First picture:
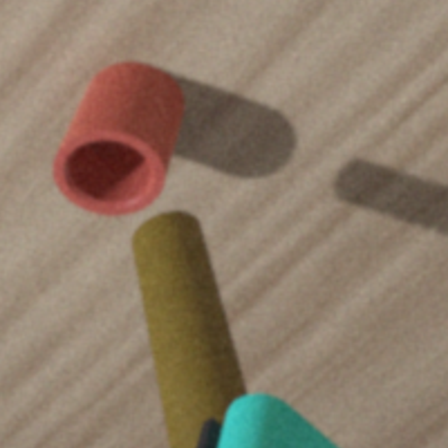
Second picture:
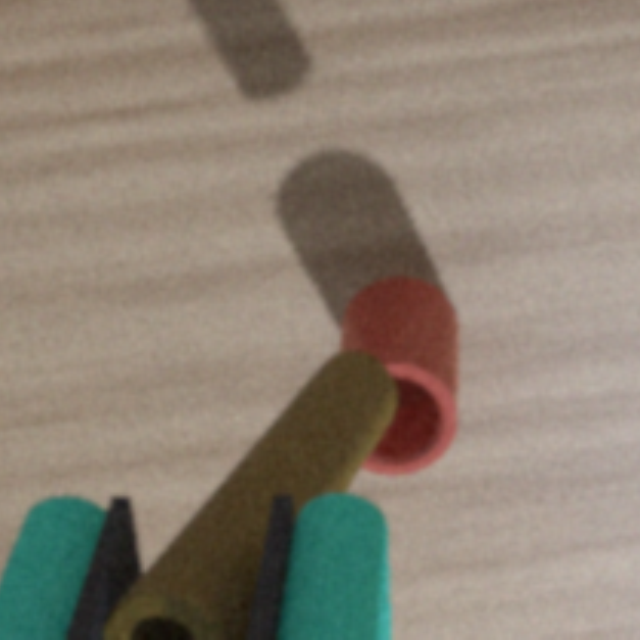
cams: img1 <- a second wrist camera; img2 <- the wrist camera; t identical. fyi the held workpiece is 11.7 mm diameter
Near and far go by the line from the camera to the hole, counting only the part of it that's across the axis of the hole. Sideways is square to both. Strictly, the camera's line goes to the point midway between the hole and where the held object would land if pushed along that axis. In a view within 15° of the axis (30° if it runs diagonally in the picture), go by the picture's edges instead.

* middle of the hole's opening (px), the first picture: (109, 174)
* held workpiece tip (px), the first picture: (166, 235)
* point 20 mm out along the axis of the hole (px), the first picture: (78, 259)
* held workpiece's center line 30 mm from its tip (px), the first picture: (203, 391)
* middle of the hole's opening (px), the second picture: (392, 420)
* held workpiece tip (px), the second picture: (354, 394)
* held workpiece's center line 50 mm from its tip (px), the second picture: (207, 599)
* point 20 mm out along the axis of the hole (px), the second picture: (382, 528)
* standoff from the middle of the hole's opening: 9.2 mm
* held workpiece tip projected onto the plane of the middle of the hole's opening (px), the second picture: (360, 351)
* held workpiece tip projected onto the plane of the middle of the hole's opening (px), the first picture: (176, 199)

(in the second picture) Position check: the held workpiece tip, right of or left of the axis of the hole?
left

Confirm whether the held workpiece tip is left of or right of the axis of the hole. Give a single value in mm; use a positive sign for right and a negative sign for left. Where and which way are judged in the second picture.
-5.7

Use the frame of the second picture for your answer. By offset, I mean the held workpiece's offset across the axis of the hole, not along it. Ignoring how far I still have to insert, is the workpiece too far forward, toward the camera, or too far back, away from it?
It's too far forward.

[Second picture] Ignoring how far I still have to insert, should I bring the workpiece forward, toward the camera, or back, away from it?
I should bring it back.

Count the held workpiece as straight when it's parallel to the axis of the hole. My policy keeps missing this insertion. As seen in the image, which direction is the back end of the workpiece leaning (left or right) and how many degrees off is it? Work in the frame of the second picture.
Left, 12 degrees

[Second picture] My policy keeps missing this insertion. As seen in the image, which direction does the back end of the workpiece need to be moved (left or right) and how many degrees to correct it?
Right, 12 degrees

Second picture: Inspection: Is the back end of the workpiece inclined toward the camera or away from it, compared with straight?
The back end is inclined 16° toward the camera.

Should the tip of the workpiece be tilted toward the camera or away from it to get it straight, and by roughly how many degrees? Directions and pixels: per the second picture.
Toward the camera, 16°

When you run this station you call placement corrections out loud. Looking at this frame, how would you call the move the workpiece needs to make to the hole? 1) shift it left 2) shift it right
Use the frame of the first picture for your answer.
1
